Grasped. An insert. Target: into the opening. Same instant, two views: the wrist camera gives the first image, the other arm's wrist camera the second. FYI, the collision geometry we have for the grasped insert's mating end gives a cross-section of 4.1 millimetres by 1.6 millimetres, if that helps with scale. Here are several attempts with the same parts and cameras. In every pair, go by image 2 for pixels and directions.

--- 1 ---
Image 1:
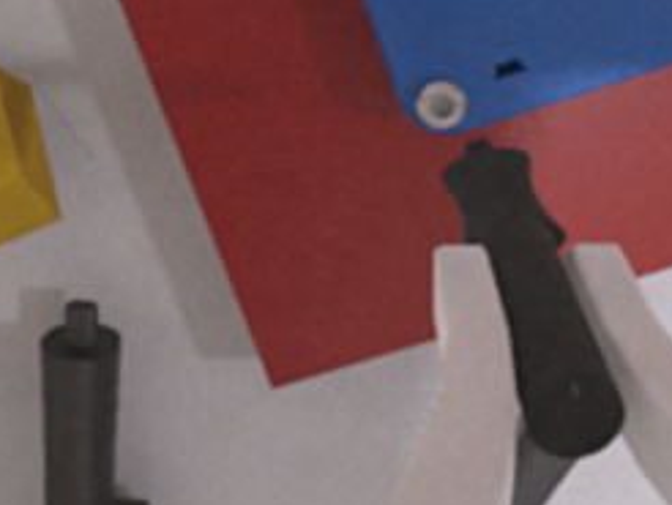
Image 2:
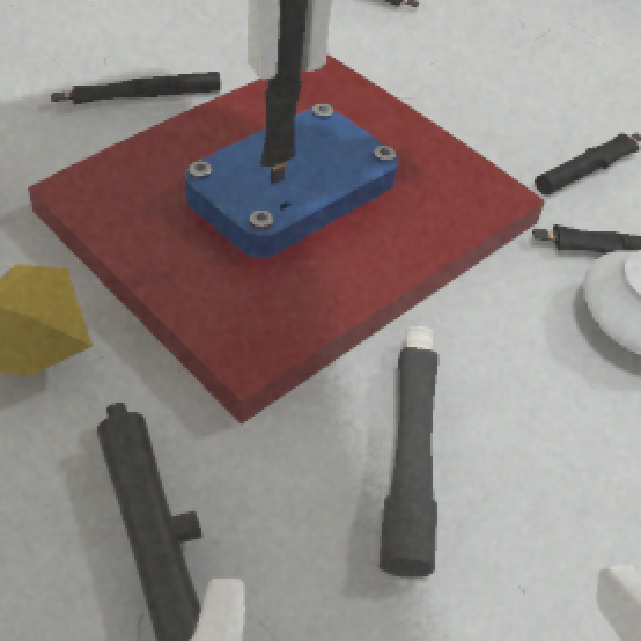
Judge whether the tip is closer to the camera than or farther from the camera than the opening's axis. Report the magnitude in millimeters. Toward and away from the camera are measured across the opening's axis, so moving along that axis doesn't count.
Closer, 7.7 mm
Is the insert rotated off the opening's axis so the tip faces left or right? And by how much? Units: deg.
0°
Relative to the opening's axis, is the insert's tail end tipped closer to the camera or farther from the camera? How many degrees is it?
0°
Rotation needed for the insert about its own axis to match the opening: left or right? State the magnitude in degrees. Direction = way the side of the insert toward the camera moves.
Right, 4°
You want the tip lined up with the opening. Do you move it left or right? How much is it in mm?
Right, 2.9 mm
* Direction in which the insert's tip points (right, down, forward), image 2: [-0.06, 0.55, 0.83]

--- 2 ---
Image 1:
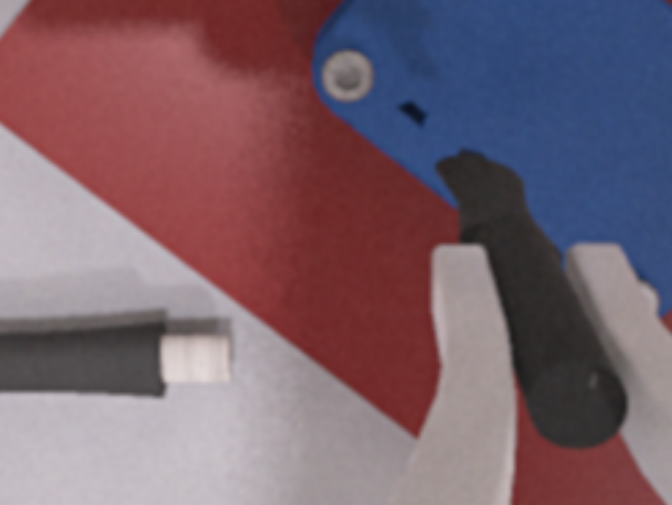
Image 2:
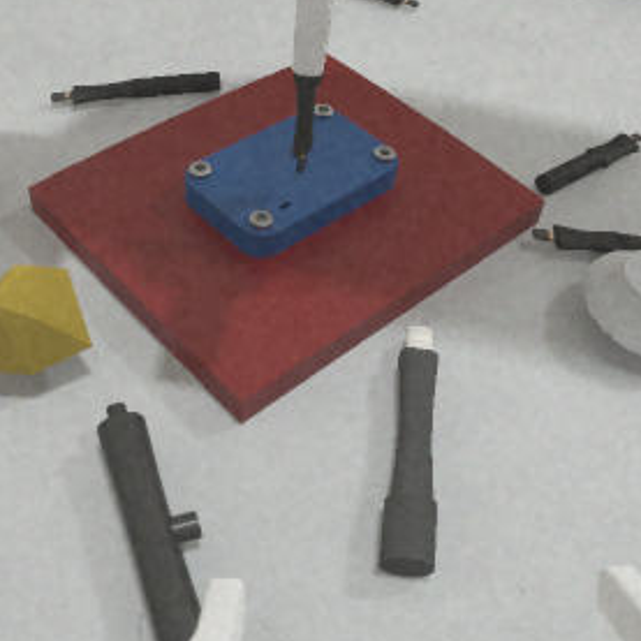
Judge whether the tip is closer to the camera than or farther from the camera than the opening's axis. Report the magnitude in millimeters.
Farther, 6.3 mm
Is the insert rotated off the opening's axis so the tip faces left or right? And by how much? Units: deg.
Right, 1°
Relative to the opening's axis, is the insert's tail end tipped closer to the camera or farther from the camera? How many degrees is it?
Farther, 2°
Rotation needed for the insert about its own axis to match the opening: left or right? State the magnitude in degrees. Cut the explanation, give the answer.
Left, 24°
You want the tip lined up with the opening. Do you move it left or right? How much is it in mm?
Left, 3.7 mm
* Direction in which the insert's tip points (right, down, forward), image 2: [-0.04, 0.57, 0.82]

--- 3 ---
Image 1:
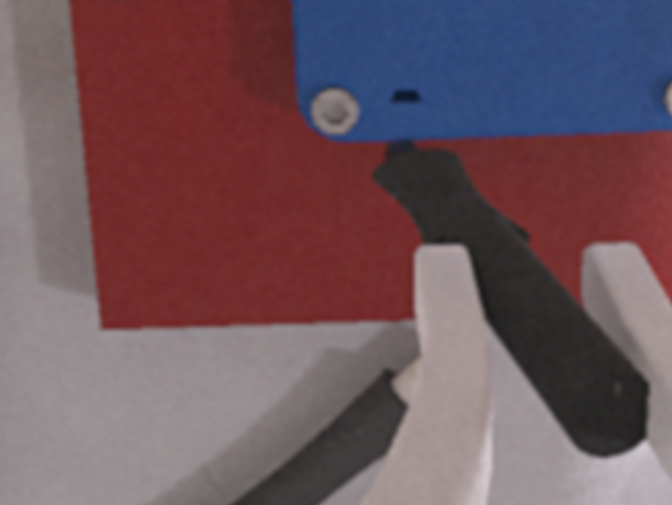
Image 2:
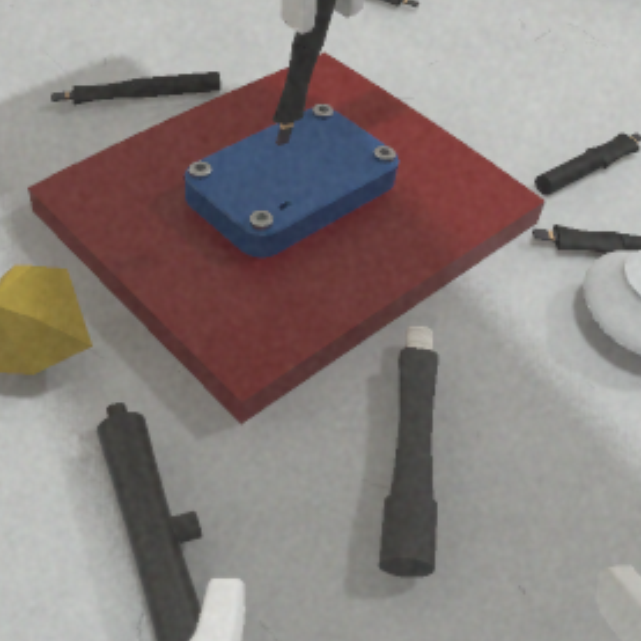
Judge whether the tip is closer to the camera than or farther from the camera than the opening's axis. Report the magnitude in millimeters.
Closer, 0.8 mm
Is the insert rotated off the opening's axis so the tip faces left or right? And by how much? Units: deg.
Left, 9°
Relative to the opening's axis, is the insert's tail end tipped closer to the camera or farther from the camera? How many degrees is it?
Farther, 8°
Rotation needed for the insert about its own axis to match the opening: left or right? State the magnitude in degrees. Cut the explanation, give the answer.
Left, 3°
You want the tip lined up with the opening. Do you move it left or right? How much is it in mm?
Right, 2.3 mm
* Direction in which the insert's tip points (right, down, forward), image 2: [-0.22, 0.64, 0.73]
